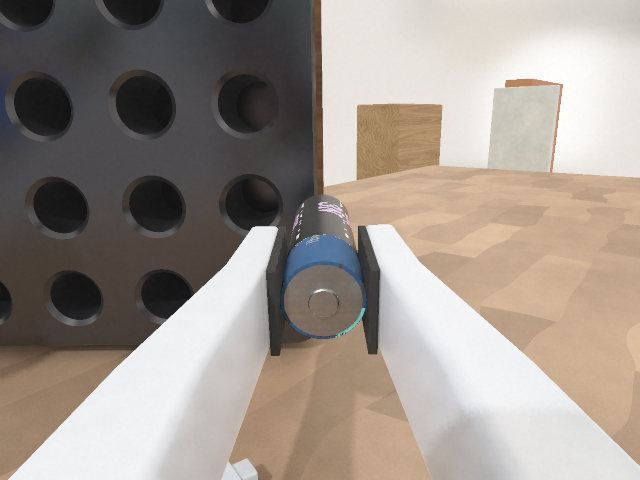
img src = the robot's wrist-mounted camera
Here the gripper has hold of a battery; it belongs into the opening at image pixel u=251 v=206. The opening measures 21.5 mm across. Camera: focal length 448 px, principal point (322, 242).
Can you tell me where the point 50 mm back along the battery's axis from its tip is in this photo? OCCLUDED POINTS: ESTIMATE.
(322, 269)
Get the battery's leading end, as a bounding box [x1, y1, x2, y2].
[295, 194, 348, 246]
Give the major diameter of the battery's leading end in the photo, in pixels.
54 px
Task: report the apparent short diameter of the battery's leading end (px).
52 px
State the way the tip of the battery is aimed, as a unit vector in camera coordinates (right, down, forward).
[-0.01, -0.32, 0.95]
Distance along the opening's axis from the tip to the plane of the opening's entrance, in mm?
Unclear from nearly end-on: roughly 0 to 19 mm. A look from the side would settle it.
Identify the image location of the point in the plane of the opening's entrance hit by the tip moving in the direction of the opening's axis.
(322, 217)
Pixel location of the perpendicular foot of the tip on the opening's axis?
(248, 209)
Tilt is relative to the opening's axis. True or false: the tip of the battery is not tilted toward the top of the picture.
False
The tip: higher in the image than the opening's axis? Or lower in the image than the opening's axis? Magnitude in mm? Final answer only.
lower, 4.5 mm
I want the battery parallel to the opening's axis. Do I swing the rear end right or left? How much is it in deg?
left, 1°
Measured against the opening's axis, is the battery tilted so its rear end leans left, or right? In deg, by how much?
right, 1°
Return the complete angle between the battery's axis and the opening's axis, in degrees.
3°
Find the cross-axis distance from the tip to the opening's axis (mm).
28.6 mm
